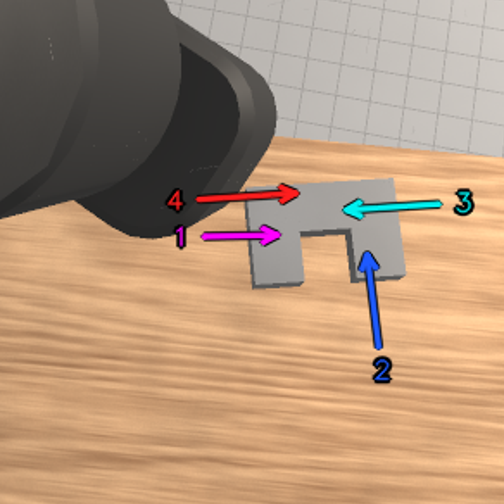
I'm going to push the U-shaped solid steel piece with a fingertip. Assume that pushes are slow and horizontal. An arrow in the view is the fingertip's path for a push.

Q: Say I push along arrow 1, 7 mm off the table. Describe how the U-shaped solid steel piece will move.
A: It slides along with almost no turn.
